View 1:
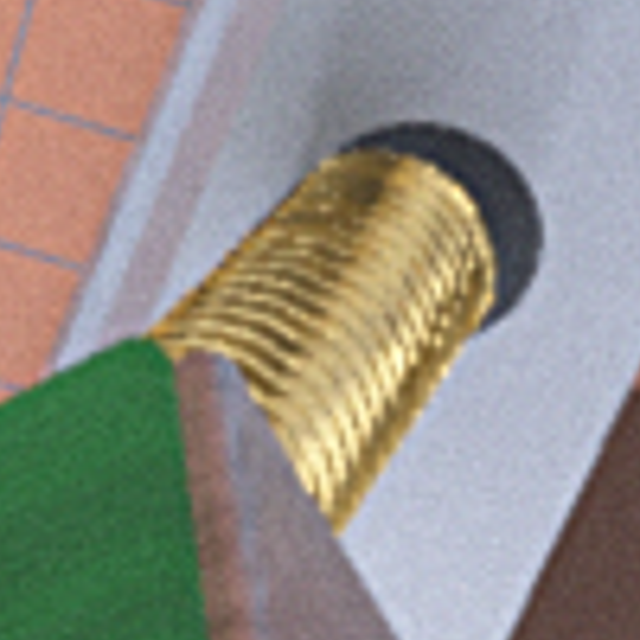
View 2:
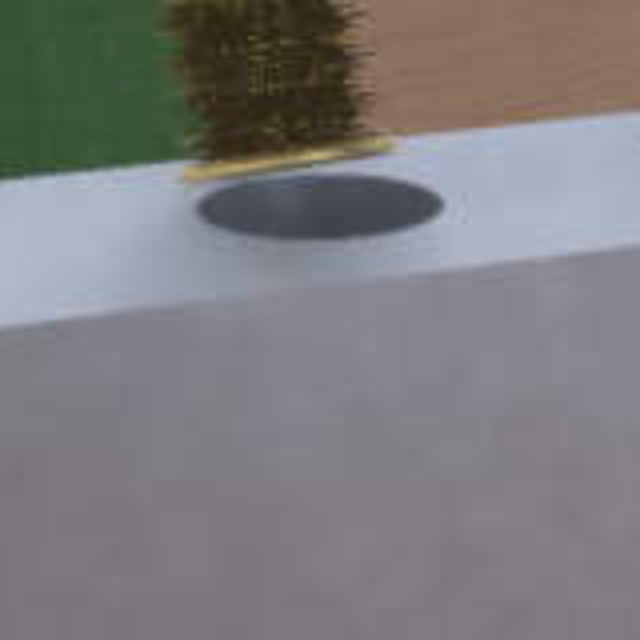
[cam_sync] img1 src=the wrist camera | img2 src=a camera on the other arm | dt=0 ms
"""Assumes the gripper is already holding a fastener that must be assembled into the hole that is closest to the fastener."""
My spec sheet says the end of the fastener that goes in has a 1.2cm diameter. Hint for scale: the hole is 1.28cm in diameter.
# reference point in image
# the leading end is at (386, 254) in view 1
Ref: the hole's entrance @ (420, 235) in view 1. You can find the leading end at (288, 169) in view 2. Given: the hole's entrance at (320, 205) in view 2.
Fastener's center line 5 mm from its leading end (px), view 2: (269, 67)
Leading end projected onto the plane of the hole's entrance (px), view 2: (290, 201)
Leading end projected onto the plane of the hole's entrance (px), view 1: (386, 242)
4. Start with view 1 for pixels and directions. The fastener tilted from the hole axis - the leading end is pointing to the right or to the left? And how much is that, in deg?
Right, 15°
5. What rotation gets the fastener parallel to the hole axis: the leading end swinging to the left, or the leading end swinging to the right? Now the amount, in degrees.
Left, 15°
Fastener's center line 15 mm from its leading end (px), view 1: (296, 363)
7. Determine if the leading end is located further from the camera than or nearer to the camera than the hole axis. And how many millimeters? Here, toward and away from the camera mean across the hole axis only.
Further, 0.5 mm
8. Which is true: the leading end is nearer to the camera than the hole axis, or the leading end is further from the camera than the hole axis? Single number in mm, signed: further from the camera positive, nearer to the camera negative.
0.5
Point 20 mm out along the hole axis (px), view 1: (419, 419)
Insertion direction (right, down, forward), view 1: [0.15, -0.23, 0.96]
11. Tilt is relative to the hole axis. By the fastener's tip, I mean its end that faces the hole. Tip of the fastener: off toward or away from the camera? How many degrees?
Away, 3°
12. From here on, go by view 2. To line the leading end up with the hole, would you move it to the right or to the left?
Right
